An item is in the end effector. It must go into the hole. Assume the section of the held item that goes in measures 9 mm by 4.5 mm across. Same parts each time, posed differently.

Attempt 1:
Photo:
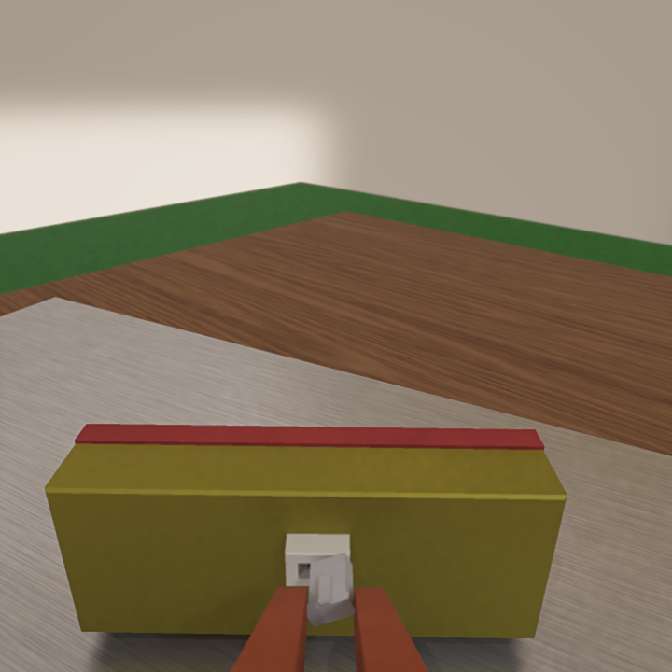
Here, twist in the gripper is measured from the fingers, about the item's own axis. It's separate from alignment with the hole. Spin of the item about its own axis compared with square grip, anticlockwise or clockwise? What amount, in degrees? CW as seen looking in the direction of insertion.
anticlockwise, 24°
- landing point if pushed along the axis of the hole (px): (331,560)

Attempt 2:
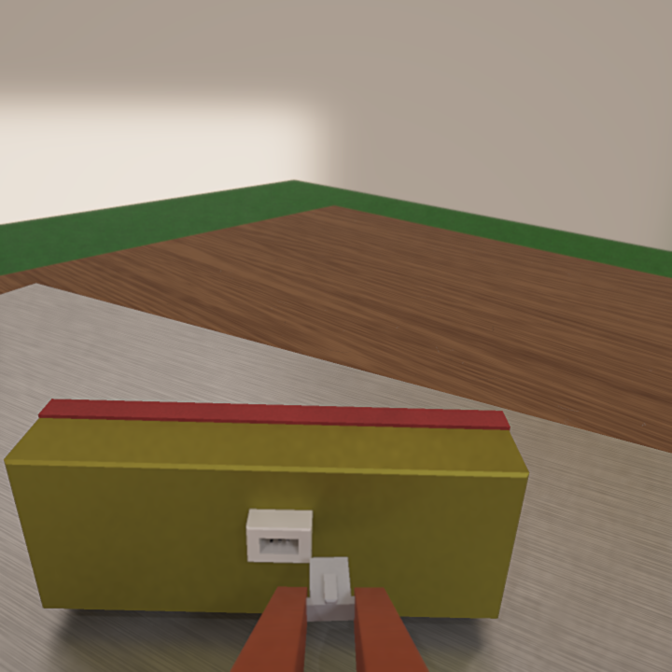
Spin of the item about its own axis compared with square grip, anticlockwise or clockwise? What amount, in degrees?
0°
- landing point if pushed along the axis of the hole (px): (328,554)

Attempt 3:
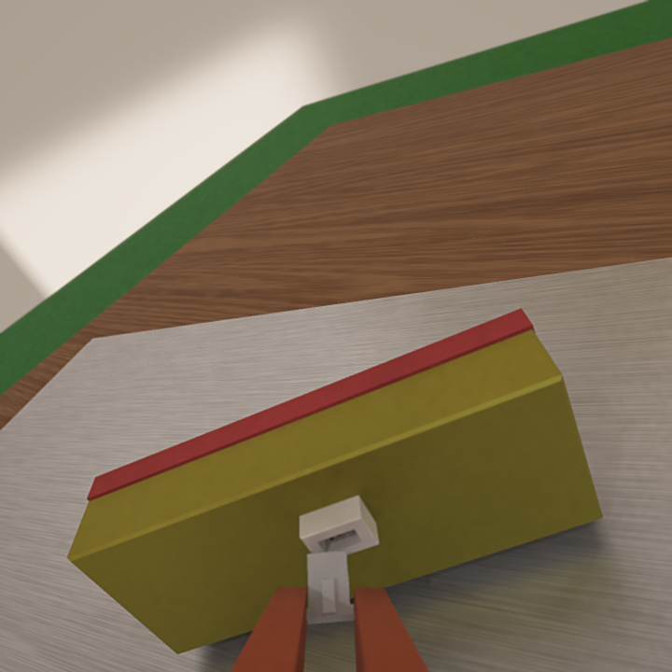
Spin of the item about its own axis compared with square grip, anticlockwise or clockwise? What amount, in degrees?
anticlockwise, 5°
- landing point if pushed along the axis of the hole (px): (326,548)

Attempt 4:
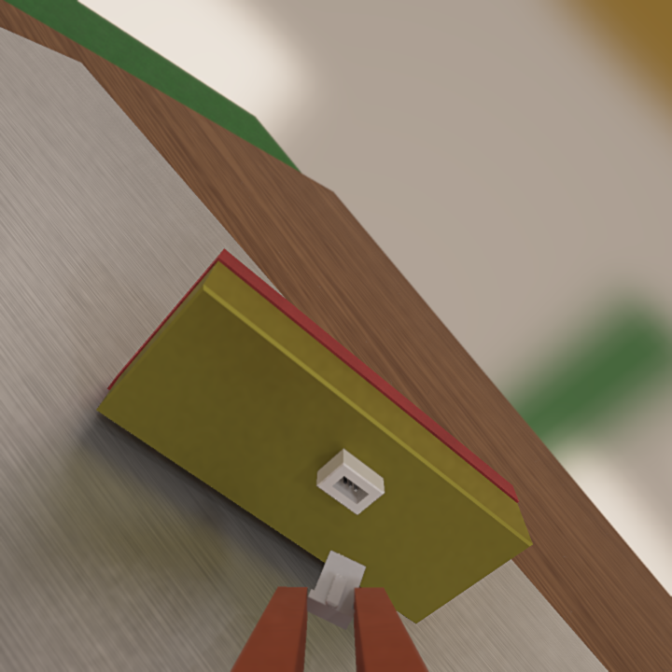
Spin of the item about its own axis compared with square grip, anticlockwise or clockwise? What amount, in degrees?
clockwise, 15°
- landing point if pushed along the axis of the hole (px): (346,488)

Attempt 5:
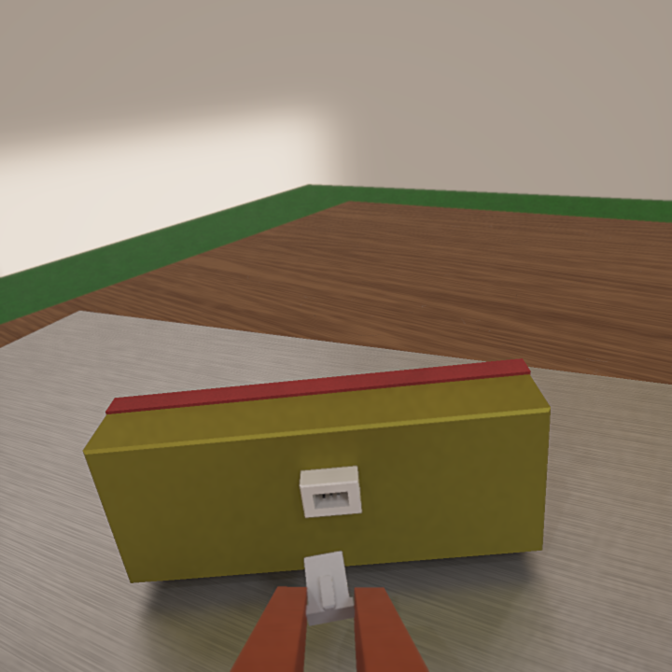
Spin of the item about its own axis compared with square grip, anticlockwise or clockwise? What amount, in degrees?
anticlockwise, 7°
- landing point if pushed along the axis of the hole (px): (325,500)

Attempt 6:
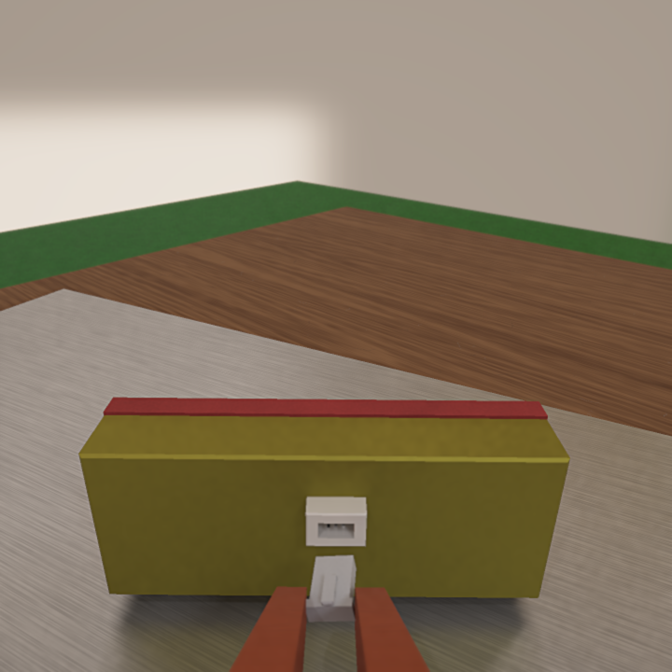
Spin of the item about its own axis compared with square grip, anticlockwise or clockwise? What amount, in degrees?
anticlockwise, 10°
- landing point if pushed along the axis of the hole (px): (336,525)

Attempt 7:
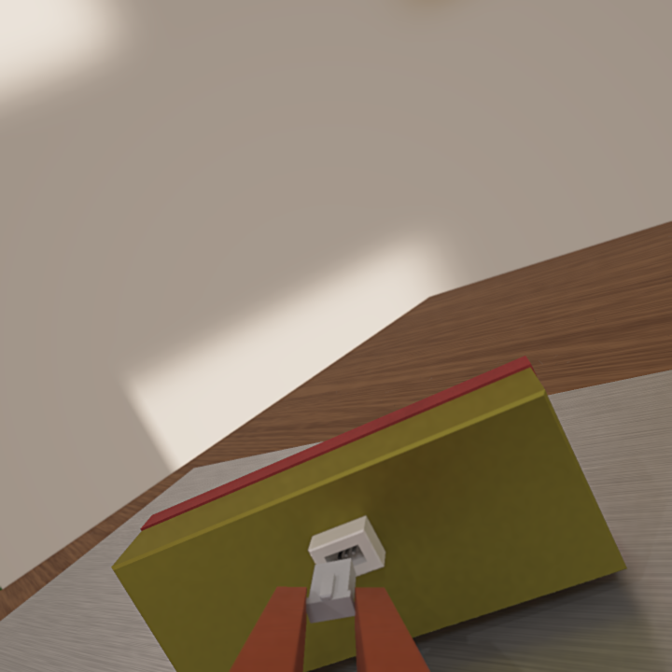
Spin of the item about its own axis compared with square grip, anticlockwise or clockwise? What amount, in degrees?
anticlockwise, 16°
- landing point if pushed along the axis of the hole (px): (337,559)

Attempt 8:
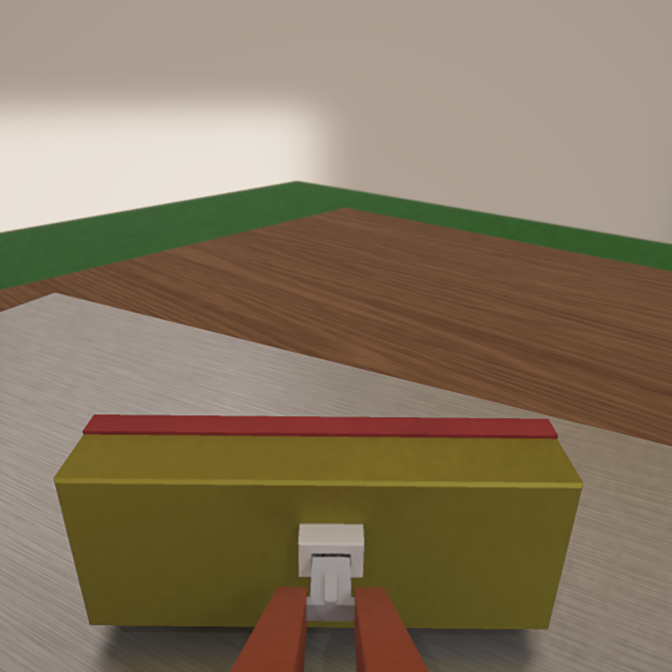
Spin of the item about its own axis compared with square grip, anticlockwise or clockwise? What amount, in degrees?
0°
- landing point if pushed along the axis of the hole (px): (331,561)
